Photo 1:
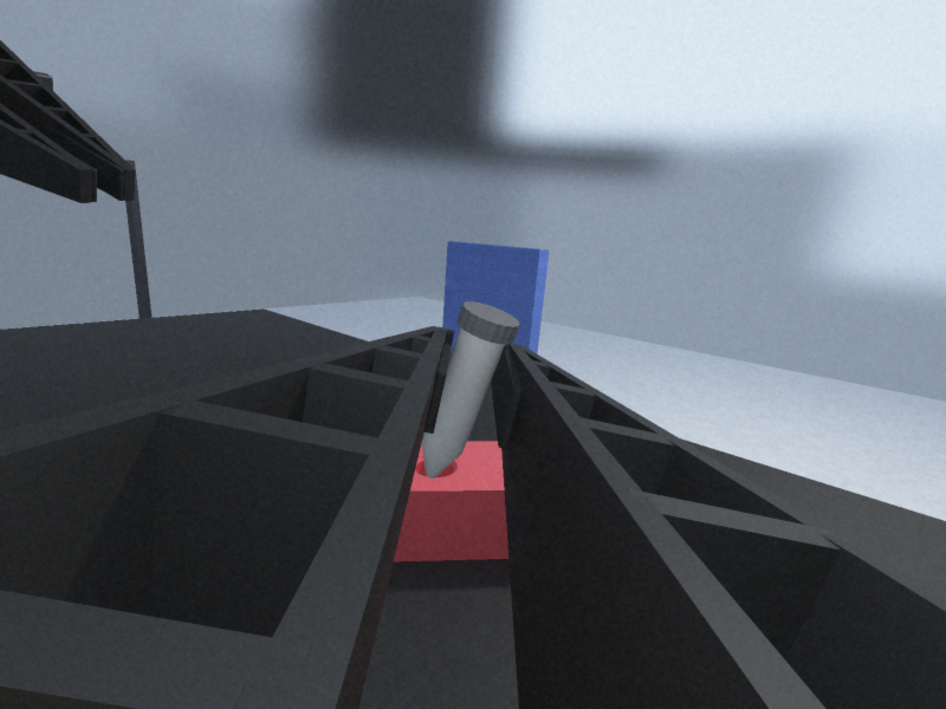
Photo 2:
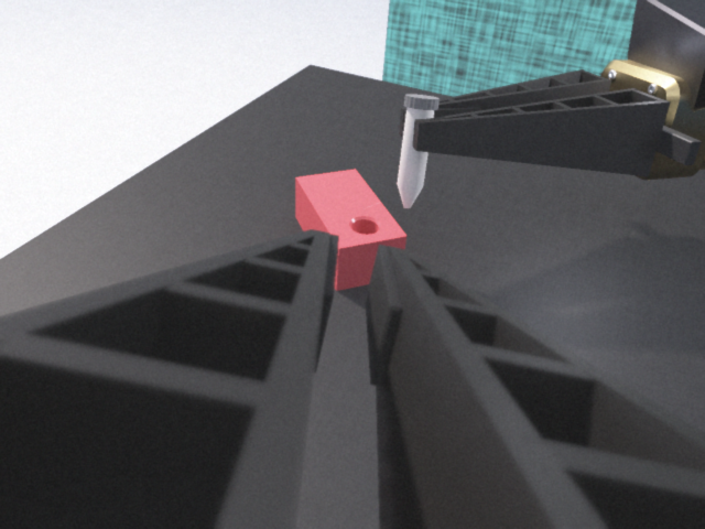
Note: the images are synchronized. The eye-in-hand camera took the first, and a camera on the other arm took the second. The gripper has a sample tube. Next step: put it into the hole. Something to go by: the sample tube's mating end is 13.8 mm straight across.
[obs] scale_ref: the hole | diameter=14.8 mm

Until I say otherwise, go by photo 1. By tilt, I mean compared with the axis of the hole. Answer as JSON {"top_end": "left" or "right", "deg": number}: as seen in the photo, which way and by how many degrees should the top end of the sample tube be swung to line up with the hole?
{"top_end": "left", "deg": 15}
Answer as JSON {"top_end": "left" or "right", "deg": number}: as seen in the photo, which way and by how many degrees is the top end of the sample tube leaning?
{"top_end": "right", "deg": 15}
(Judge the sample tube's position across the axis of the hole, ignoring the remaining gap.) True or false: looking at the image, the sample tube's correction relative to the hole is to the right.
True
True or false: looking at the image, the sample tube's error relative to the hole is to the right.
False
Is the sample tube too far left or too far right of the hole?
left
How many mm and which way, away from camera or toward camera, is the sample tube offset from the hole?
22.6 mm toward the camera.
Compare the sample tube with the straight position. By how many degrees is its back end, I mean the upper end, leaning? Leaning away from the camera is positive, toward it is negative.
-7°
